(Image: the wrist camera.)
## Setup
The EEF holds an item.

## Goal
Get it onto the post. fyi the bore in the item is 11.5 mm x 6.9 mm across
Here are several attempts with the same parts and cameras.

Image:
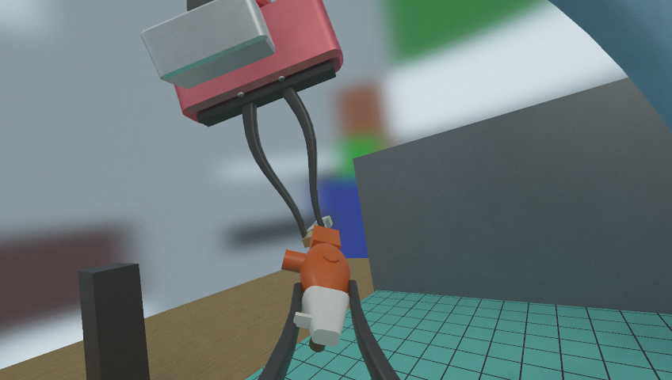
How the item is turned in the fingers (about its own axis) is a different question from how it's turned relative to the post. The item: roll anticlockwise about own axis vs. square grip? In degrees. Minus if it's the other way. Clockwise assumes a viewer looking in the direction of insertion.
-17

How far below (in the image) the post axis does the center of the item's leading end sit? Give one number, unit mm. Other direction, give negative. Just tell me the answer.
-7.1

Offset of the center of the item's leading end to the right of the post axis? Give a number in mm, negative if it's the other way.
+11.1

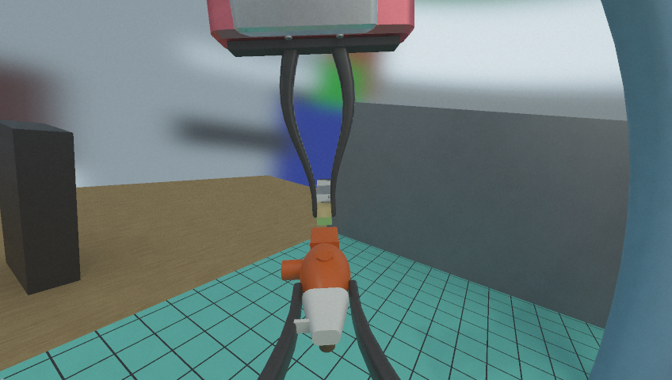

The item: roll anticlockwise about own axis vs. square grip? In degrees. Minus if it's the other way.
0

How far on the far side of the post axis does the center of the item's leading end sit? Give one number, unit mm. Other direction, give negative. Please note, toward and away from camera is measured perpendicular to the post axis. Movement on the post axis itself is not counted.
0.0

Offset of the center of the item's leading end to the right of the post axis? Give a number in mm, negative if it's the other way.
0.0

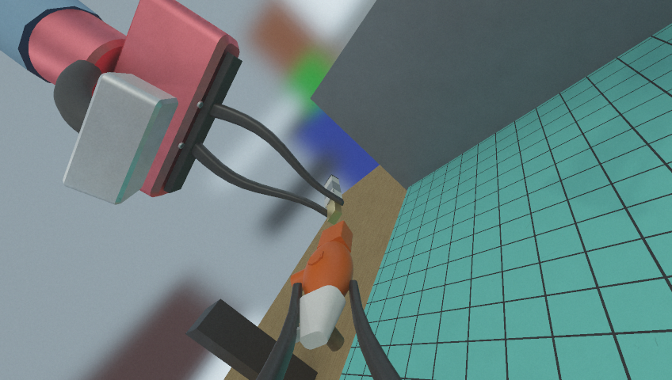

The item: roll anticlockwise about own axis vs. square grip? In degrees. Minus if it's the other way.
+31

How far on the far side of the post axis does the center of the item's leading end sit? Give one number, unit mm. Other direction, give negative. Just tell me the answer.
-1.2

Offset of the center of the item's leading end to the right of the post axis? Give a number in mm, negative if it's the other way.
+0.8

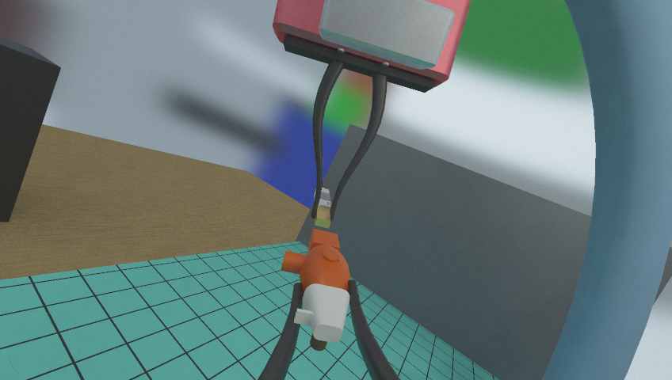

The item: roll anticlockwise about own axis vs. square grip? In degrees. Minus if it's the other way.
-17

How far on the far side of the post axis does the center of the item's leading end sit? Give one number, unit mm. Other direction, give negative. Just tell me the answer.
-0.1

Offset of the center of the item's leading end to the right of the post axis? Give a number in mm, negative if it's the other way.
-0.4

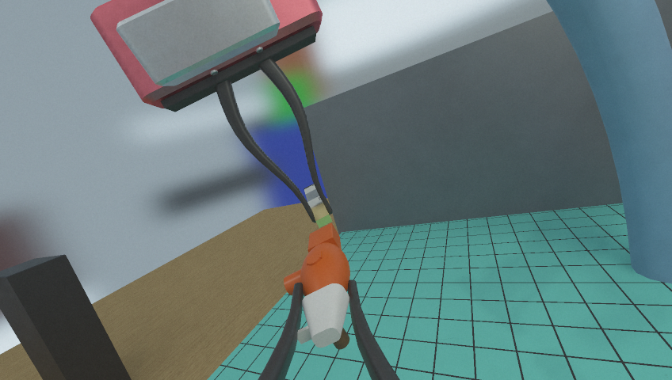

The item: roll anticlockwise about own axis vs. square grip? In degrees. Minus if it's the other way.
+26

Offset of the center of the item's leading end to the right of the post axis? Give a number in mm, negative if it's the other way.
-3.0

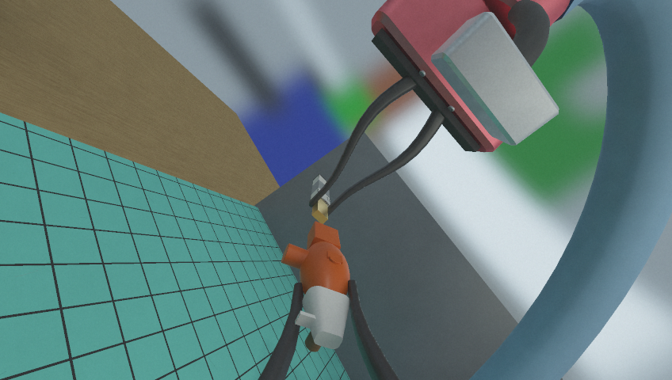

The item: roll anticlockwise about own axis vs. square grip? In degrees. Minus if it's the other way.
-27

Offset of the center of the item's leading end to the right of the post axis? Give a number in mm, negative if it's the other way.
+2.0

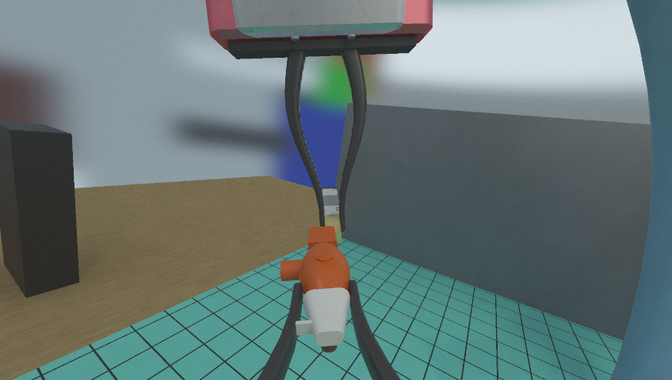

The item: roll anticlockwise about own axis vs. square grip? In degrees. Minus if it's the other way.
0

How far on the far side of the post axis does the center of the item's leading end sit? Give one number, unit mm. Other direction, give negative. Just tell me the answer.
-5.4

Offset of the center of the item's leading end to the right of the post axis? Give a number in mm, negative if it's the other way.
-7.4

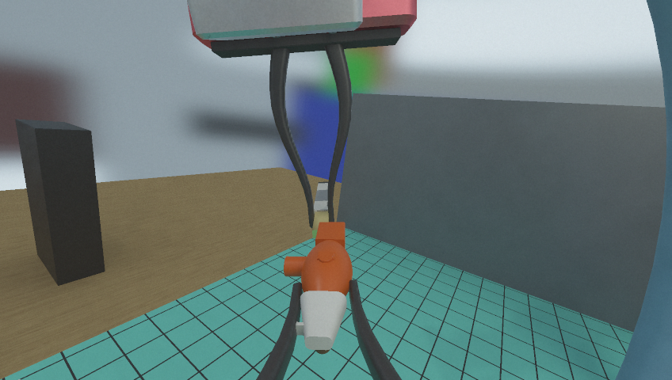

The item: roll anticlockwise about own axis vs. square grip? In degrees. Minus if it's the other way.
0

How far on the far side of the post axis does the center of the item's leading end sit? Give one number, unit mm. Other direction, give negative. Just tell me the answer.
-7.8

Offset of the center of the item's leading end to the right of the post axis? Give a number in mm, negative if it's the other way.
+7.5
